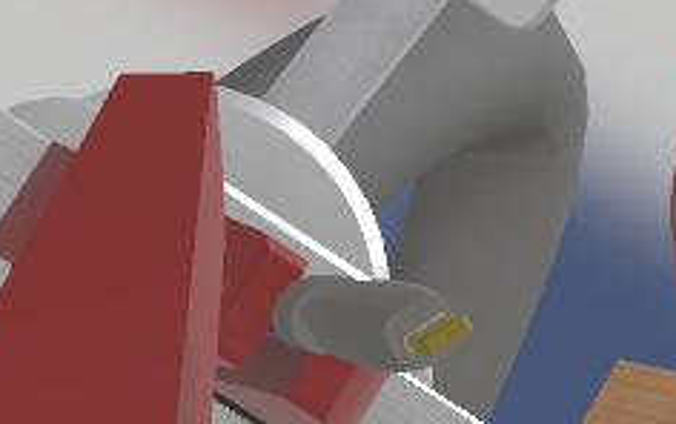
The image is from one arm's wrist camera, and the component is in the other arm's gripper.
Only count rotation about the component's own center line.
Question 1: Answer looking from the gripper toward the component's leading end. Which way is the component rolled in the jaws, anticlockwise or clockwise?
Anticlockwise
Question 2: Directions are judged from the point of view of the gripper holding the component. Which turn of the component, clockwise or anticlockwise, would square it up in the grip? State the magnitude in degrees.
Clockwise, 26.7 degrees
